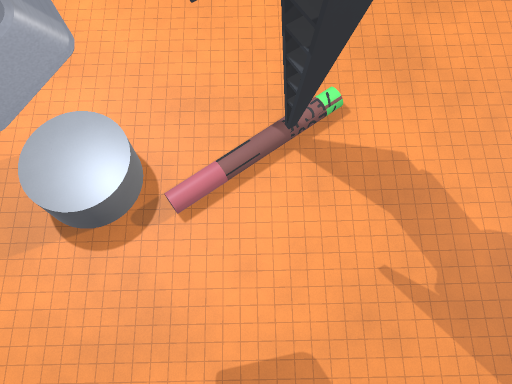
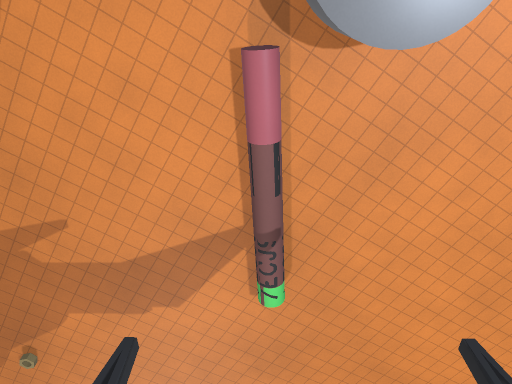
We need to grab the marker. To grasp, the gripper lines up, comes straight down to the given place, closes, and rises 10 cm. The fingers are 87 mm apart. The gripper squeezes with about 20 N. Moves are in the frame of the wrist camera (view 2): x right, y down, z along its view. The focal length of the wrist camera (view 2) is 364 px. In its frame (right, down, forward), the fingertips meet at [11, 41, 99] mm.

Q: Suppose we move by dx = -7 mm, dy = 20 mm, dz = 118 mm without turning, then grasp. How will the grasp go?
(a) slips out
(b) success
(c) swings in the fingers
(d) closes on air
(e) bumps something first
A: b

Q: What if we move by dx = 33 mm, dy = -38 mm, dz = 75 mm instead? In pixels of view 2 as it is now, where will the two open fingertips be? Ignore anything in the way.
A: [258, 198] and [440, 198]
